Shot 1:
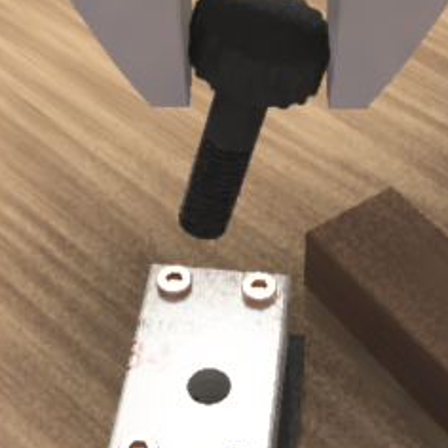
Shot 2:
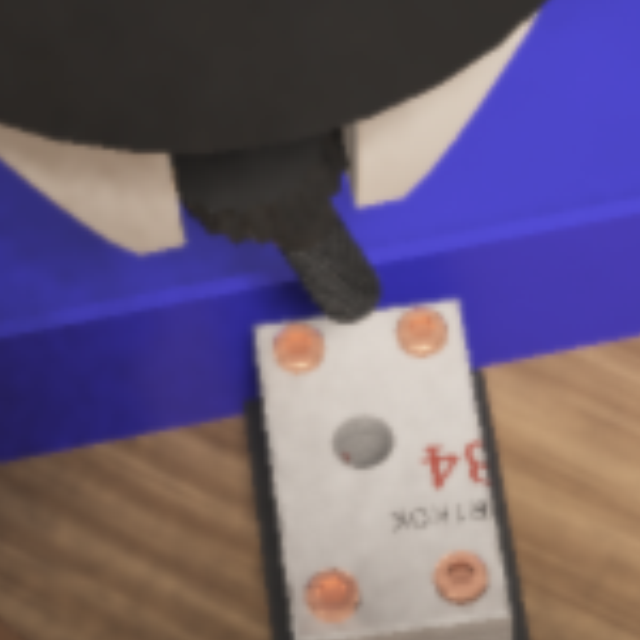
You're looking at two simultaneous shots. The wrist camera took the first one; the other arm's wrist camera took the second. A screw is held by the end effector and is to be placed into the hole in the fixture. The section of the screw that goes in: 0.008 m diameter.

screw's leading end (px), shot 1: [202, 222]
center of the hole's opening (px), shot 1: [209, 386]
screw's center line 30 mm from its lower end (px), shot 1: [252, 65]
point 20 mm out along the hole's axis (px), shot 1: [205, 314]
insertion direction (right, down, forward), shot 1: [-0.02, 0.69, 0.72]
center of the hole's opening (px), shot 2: [363, 441]
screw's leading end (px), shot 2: [350, 295]
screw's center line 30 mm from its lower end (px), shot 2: [265, 165]
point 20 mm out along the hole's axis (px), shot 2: [353, 356]
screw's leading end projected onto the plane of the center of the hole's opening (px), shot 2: [369, 464]
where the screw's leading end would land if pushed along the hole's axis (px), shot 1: [209, 369]
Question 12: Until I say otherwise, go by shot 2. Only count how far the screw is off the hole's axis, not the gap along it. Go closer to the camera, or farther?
Farther.
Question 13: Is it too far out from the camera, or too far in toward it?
Too far in toward the camera, 4 mm.
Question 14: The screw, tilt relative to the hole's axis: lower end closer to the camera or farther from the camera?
farther
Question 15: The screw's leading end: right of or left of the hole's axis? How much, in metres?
right, 0.001 m
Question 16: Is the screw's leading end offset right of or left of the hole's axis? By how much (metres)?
right, 0.001 m
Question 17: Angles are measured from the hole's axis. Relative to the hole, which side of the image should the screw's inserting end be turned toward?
Left
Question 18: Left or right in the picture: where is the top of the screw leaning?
Left
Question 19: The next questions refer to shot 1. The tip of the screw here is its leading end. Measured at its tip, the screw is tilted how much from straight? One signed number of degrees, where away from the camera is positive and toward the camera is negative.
-2.0°
